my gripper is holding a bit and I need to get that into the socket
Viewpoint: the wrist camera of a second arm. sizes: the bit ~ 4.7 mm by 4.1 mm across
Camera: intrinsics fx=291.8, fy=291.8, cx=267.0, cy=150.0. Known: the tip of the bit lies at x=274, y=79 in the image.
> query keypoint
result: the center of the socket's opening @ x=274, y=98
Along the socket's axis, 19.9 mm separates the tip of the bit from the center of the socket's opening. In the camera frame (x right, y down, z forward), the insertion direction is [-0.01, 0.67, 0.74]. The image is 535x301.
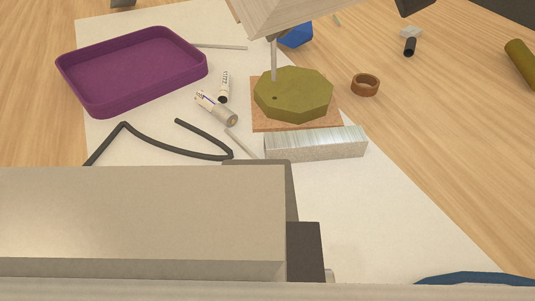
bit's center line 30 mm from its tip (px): x=273, y=48
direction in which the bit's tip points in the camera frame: [0.03, 0.65, 0.76]
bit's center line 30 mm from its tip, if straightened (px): x=275, y=48
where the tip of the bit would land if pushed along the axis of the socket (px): x=273, y=98

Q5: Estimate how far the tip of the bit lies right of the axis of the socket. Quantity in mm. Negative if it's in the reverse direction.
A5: -1
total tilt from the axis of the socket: 3.1 degrees
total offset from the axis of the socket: 1 mm
